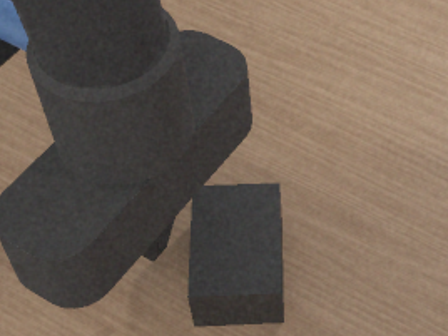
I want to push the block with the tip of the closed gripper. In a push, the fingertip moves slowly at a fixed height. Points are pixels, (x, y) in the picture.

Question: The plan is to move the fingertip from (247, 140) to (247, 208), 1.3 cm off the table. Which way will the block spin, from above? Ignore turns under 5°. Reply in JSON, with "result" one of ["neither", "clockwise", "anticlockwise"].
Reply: {"result": "neither"}
